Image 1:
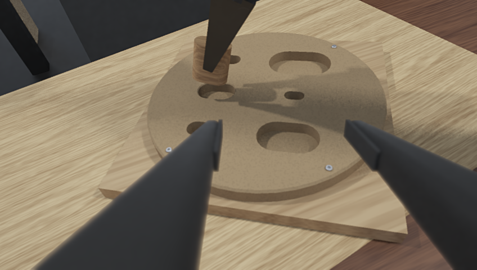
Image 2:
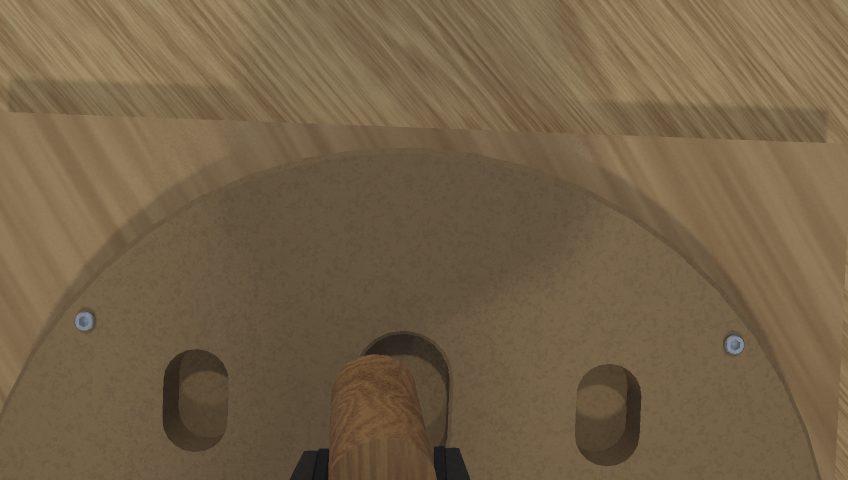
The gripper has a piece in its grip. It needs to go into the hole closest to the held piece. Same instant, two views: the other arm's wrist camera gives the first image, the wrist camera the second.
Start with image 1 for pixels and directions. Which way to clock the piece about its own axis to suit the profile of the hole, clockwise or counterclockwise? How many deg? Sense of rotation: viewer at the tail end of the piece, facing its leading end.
3 degrees clockwise

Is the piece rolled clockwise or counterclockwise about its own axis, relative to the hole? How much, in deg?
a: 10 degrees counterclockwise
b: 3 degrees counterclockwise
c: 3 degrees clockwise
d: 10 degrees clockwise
b

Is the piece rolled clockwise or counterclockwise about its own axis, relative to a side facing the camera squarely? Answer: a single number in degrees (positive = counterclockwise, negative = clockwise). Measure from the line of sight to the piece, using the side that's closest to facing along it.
-10

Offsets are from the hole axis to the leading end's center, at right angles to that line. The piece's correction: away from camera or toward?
Away from the camera.

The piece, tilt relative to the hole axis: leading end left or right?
left

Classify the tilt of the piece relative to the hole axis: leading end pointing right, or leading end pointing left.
left

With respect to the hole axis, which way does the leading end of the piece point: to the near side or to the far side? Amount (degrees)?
2 degrees to the near side

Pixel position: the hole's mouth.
(216, 90)

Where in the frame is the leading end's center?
(209, 78)

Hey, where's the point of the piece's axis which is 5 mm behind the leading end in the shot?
(210, 73)

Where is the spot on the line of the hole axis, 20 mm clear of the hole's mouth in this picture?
(213, 74)

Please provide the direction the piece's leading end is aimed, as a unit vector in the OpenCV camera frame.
[-0.14, 0.72, 0.68]

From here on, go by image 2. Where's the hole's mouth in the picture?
(402, 407)

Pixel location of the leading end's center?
(374, 421)

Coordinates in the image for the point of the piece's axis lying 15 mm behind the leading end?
(377, 455)

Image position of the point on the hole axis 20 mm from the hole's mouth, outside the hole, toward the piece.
(400, 429)

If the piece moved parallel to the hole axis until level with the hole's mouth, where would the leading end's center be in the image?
(379, 400)

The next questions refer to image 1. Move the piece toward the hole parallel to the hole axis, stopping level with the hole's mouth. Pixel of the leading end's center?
(213, 94)
